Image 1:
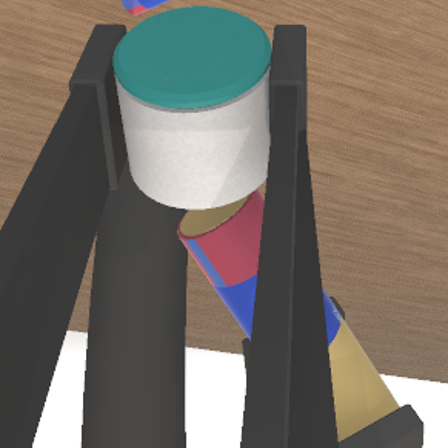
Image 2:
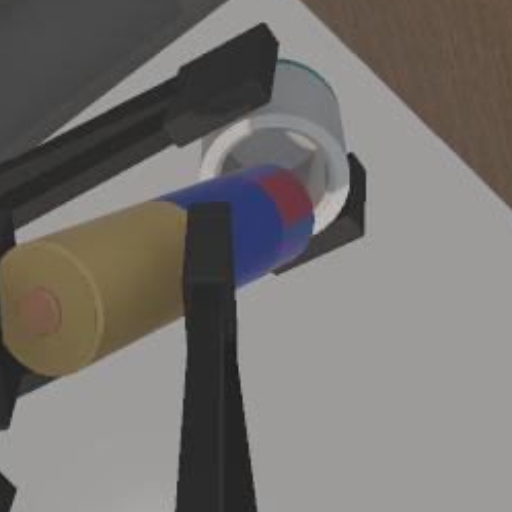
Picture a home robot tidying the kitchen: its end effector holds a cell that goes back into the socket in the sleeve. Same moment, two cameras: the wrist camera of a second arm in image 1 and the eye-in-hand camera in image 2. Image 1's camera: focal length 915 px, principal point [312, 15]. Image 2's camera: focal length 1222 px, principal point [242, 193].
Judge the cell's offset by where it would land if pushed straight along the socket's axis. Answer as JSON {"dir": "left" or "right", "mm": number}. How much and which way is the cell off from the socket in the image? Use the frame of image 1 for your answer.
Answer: {"dir": "right", "mm": 1}

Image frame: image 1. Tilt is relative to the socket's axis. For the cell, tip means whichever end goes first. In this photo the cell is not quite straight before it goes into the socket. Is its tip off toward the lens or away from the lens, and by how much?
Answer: Away from the lens, 21°

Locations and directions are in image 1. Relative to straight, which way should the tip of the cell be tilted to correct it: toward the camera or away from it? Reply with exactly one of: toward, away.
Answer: toward

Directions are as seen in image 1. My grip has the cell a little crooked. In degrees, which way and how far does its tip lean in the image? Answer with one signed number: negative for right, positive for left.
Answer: 26°

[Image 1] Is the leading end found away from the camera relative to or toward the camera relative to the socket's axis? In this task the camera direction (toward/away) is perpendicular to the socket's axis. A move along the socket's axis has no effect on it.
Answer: Toward

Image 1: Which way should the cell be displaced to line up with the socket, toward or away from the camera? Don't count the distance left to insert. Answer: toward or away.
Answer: away
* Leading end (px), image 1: [215, 206]
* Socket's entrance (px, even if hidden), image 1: [203, 155]
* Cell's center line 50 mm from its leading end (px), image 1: [336, 387]
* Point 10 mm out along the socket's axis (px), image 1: [206, 192]
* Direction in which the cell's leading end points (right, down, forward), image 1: [-0.49, -0.83, -0.27]
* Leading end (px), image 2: [268, 213]
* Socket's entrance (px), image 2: [274, 181]
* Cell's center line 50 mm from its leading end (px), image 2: [108, 282]
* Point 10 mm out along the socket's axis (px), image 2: [276, 209]
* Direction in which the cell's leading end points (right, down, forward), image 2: [0.47, -0.18, 0.87]
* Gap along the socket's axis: 1.3 cm
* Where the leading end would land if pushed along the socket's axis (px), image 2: [266, 177]
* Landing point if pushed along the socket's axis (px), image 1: [210, 158]

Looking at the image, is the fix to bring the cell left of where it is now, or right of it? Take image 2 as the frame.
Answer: The fix is to bring it right.

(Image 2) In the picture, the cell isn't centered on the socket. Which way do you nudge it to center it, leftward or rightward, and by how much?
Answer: Rightward, 2 mm

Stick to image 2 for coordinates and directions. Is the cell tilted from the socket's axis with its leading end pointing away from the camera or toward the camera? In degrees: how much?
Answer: Away, 20°

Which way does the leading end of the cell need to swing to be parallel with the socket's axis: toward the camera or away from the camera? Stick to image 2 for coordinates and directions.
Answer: Toward
